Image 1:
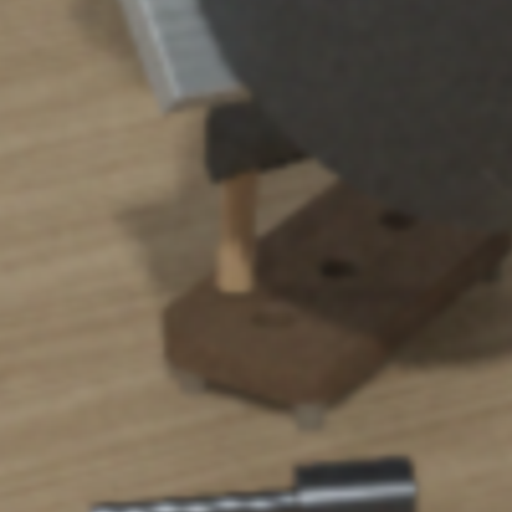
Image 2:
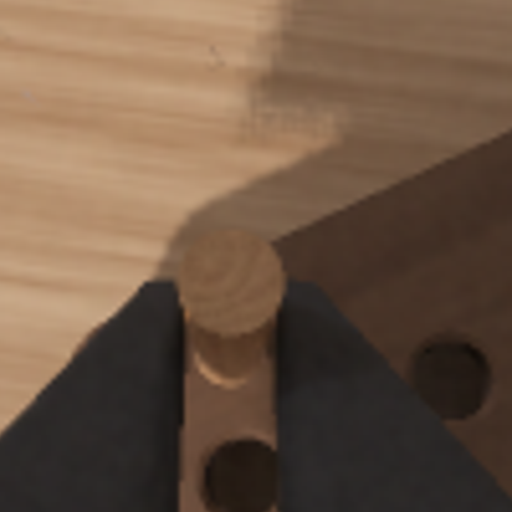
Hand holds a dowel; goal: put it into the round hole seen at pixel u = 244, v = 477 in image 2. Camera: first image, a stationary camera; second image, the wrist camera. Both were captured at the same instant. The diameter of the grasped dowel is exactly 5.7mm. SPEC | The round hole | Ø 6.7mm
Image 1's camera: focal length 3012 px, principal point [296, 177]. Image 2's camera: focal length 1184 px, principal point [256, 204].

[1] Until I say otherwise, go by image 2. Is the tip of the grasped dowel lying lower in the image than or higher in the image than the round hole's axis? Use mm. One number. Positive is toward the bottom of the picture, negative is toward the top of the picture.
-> -10
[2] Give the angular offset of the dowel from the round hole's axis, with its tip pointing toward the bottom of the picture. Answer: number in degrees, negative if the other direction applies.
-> 0
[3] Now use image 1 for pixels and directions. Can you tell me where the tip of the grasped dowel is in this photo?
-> [235, 285]
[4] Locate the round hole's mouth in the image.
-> [275, 316]
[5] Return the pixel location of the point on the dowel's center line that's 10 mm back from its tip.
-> [238, 227]
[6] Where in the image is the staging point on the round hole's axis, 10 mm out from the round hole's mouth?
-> [272, 260]
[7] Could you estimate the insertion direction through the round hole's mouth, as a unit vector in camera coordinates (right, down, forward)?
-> [0.03, 0.89, 0.45]
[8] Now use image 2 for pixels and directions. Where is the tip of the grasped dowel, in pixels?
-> [230, 351]
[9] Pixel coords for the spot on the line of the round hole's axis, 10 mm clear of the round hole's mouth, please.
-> [232, 477]
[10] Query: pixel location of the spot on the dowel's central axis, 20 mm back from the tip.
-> [230, 319]
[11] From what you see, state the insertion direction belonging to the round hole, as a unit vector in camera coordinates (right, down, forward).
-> [0.08, 0.22, 0.97]
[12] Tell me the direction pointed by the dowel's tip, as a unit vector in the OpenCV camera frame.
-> [-0.02, 0.22, 0.97]
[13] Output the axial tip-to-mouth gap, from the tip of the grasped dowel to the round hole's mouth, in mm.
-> 1
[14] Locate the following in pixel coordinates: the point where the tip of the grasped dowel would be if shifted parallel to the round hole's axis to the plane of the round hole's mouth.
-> [231, 353]
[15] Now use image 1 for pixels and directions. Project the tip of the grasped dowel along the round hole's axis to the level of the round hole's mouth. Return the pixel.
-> [235, 292]
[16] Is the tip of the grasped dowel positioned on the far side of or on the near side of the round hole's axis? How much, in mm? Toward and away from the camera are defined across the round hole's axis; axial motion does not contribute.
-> 8 mm to the far side
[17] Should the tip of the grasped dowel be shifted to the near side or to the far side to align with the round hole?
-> Near side
